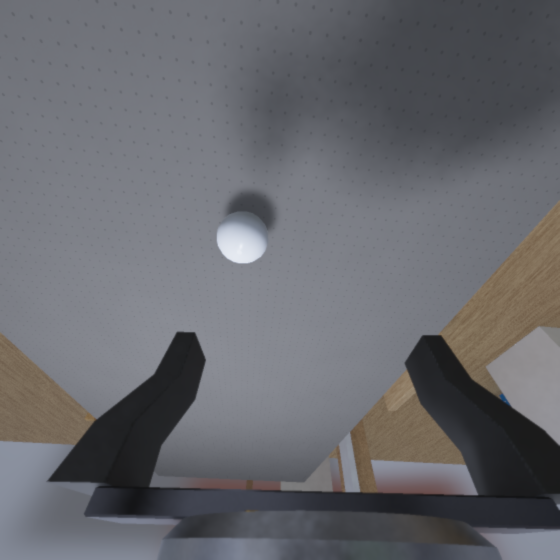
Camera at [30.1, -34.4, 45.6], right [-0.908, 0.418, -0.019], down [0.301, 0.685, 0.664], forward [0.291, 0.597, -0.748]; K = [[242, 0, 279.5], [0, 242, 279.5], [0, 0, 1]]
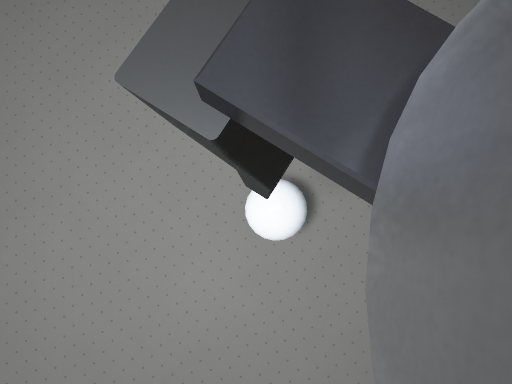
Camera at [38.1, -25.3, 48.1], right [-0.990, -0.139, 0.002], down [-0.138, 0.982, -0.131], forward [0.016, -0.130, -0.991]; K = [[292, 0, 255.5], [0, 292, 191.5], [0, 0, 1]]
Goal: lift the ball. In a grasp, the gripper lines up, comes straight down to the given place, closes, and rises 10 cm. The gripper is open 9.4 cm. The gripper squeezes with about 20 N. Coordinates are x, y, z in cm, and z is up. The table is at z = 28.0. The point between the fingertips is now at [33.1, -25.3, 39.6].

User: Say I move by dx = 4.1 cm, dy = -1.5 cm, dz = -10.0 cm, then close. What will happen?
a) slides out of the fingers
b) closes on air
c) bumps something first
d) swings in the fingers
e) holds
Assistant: e

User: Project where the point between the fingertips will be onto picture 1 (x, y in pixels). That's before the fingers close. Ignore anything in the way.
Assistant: [240, 236]

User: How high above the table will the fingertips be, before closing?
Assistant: 1.6 cm

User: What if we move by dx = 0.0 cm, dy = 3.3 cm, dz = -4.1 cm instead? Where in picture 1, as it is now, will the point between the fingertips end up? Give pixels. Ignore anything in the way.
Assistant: [320, 319]

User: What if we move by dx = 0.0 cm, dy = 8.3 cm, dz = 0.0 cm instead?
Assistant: [351, 414]

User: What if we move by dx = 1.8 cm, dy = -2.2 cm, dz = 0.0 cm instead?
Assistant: [246, 329]

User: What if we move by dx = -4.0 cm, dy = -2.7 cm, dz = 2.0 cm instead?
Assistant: [414, 329]

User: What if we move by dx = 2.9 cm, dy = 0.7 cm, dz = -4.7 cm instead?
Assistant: [263, 300]

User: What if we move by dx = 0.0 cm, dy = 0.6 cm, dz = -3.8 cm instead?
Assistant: [305, 296]

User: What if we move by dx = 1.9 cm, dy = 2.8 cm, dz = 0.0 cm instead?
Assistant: [291, 383]

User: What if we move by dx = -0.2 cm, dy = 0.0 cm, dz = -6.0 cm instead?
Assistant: [303, 264]
